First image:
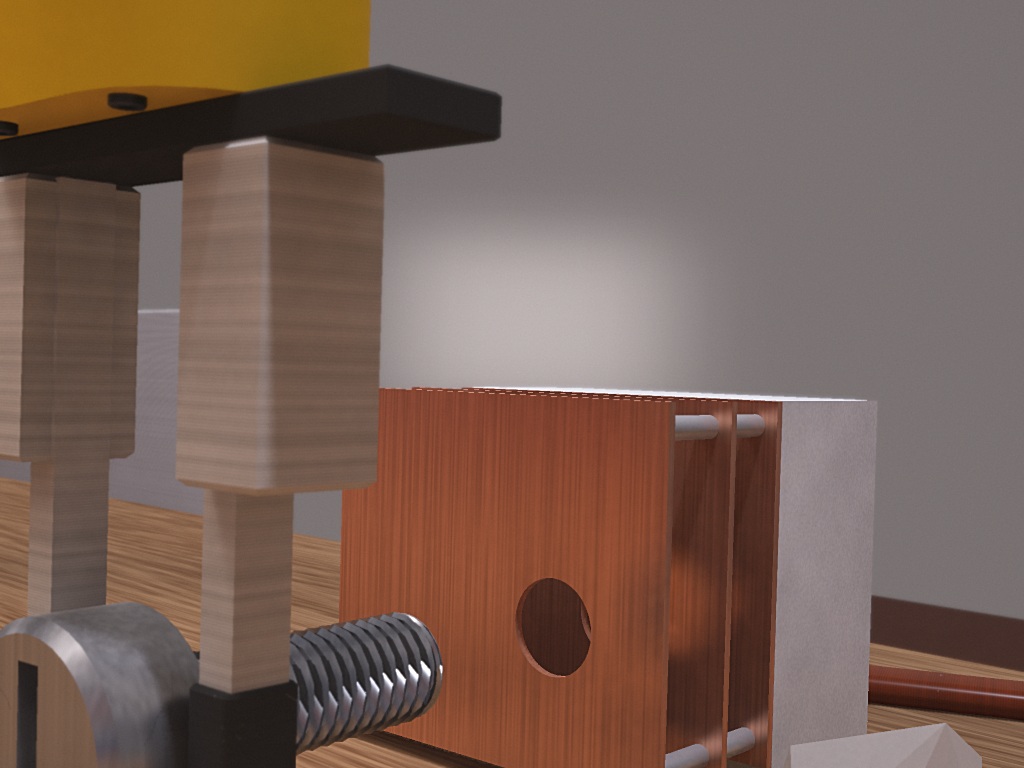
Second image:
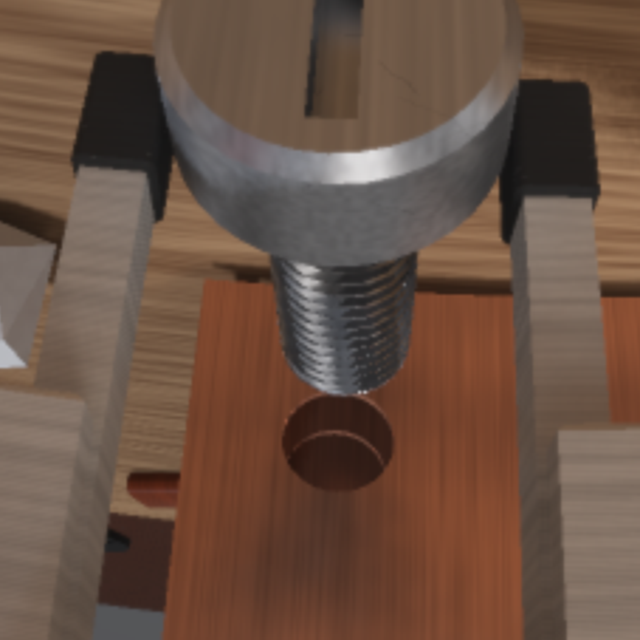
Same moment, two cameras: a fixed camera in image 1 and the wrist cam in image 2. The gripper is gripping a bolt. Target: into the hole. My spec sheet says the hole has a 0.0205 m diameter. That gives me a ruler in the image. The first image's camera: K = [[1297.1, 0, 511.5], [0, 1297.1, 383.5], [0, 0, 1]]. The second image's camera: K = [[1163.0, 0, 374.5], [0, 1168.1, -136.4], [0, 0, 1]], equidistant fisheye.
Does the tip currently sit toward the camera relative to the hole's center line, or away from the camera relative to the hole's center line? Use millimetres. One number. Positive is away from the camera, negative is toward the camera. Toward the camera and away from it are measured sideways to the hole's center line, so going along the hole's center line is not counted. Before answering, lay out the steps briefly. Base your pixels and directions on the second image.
The second image: tip at (346, 340), hole at (338, 440)
The first image: tip at (405, 665), hole at (552, 627)
Let g be the gap along the axis, d the offset away from the second image's camera, and s the offset to the right in the second image
s ≈ -0.3 mm
In the second image it looks 15.6 mm out along the axis: 0.34 g + 0.94 d = 15.6
In the first image it looks 27.6 mm out along the axis: 0.65 g + 0.26 d + 0.71 s = 27.6
Solving: g = 42.3 mm, d = 1.3 mm
Final answer: 1.3

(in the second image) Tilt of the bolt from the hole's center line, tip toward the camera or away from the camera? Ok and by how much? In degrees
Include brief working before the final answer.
If it were straight, the bolt would be seen about 25° from end-on
It's seen about 25° from end-on
Its back end leans 25 - 25 = 0°
Final answer: 0°

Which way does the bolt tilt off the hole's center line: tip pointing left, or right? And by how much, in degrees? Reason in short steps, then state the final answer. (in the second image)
Tip at (346, 340)
50 mm back along its center line: (341, 158)
If it were straight, that would be at (363, 160)
The difference has a component of 21.9 px left
At about 8.53 px/mm, that's 21.9 / 8.53 = 2.6 mm
Its back end leans asin(2.6 / 50) = 3° that way, so its tip points right
Final answer: right, 3°
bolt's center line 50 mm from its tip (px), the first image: (180, 719)
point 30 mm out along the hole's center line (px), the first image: (450, 648)
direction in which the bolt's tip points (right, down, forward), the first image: [0.63, 0.00, 0.78]
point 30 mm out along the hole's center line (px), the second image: (344, 377)
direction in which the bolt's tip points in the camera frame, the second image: [-0.01, 0.75, 0.66]
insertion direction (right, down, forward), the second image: [-0.06, 0.75, 0.66]
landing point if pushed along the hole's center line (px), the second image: (337, 433)
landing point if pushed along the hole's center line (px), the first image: (552, 633)
